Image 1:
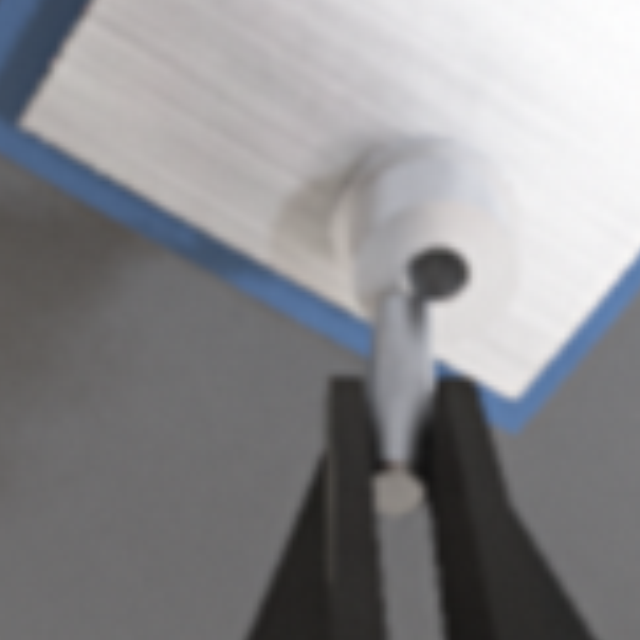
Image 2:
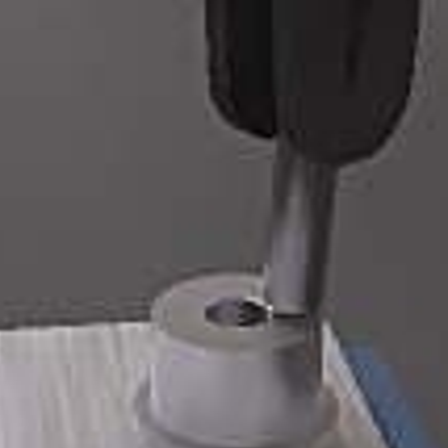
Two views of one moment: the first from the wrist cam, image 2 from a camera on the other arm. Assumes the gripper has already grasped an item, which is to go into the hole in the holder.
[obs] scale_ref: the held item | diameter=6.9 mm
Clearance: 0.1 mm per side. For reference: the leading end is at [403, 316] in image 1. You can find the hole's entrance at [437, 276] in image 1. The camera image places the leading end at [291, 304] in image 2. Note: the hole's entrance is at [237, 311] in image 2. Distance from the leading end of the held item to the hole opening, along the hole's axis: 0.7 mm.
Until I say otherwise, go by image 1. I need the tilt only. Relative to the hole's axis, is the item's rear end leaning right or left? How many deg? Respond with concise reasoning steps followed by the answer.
Leading end at [403, 316]
30 mm back along its center line: [395, 480]
If it were straight, that would be at [427, 481]
The difference has a component of 31.7 px left
At about 10.79 px/mm, that's 31.7 / 10.79 = 2.9 mm
Its rear end leans asin(2.9 / 30) = 6° that way, so its leading end points right
=> left, 6°

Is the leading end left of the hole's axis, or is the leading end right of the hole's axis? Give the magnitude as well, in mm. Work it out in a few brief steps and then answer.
Leading end at [403, 316], hole at [437, 276]
Gap along the axis ≈ 0.7 mm
Pushed straight in, it lands at [402, 312]
Its miss has a component of 40.0 px left
Scale that way ≈ 8.81 px/mm
Offset = 40.0 / 8.81 = 4.5 mm
=> left, 4.5 mm

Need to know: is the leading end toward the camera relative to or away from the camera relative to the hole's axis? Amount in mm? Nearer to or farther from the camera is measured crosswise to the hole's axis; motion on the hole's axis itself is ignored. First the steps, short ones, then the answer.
Image 1: leading end at [403, 316], hole at [437, 276]
Image 2: leading end at [291, 304], hole at [237, 311]
Let g be the gap along the axis, d the offset away from image 1's camera, and s the offset to the right in image 1
s ≈ -4.5 mm
In image 1 it looks 3.6 mm out along the axis: 0.5 g + 0.86 d + 0.03 s = 3.6
In image 2 it looks 0.9 mm out along the axis: 0.9 g + 0.36 d + 0.26 s = 0.9
Solving: g = 0.7 mm, d = 3.9 mm
=> away, 3.9 mm
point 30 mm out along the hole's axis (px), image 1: [469, 436]
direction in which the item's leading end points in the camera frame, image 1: [0.15, -0.33, 0.93]
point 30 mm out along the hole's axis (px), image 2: [242, 53]
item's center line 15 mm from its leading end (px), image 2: [304, 182]
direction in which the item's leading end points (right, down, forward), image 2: [-0.08, 0.93, 0.35]
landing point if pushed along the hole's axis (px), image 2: [291, 310]

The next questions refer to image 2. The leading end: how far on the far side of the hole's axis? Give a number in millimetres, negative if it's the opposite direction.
0.6
